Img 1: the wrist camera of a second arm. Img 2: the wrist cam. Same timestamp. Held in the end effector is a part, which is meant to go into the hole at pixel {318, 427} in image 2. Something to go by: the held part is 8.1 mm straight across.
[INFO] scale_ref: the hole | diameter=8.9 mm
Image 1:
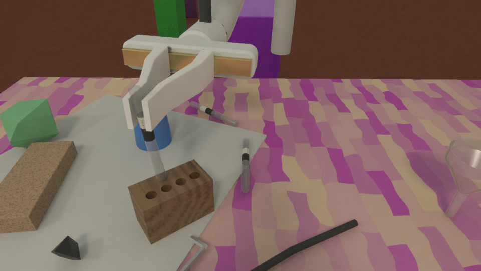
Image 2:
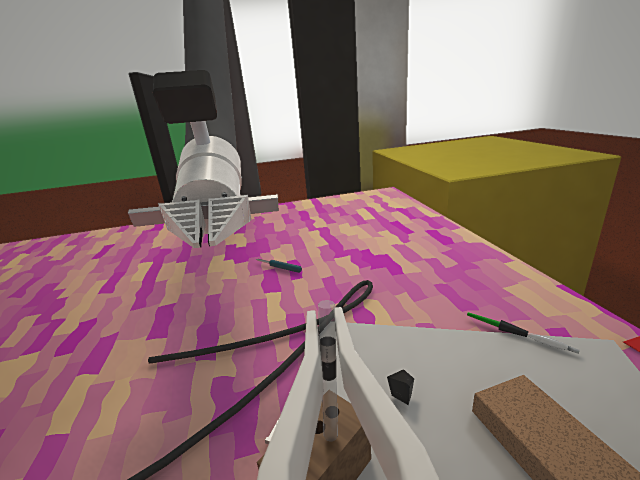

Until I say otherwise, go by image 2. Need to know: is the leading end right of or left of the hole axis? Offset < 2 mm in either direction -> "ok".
Right
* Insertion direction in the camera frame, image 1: [-0.01, 0.82, 0.57]
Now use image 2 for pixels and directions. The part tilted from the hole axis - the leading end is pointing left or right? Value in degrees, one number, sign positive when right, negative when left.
-3
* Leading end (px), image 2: (330, 435)
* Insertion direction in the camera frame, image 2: [0.08, 0.91, 0.40]
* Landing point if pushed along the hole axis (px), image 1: (162, 179)
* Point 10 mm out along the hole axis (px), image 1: (164, 178)
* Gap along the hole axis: 2.9 mm
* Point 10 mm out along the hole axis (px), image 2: (316, 415)
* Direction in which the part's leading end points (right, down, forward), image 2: [0.04, 0.94, 0.33]
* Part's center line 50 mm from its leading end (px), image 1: (147, 129)
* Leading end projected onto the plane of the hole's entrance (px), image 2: (331, 439)
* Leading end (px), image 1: (161, 177)
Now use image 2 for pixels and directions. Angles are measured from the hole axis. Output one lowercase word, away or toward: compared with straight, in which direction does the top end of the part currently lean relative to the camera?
away
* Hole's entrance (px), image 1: (166, 188)
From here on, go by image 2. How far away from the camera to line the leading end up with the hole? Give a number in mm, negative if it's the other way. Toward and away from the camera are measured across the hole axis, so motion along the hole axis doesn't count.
+8.7
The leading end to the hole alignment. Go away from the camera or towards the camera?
Away
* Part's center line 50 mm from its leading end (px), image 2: (328, 362)
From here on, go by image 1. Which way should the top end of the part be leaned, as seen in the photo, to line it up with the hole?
Right
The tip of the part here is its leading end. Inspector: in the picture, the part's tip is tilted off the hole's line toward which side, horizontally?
Right
